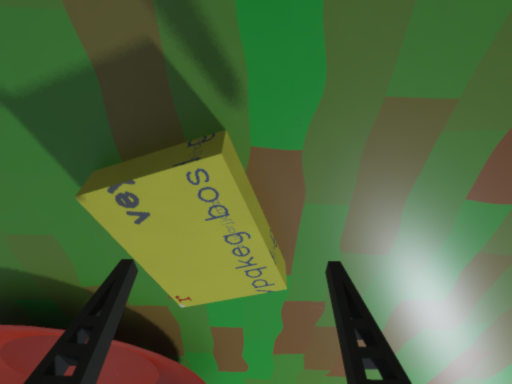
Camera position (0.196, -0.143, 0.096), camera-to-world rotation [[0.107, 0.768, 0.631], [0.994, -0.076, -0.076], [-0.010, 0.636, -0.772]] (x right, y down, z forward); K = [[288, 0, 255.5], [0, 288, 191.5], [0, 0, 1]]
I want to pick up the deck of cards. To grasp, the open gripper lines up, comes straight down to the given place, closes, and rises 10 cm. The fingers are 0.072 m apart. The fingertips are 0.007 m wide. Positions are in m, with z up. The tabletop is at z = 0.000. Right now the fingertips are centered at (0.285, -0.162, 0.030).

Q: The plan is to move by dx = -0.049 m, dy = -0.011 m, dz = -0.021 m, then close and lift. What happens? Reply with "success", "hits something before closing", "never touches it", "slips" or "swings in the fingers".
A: never touches it

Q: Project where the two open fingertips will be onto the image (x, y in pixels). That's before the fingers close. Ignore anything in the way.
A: (69, 124) and (287, 126)

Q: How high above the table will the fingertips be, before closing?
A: 0.009 m

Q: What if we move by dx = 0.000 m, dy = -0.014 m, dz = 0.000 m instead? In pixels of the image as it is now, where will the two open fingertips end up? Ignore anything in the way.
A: (100, 267) and (289, 268)
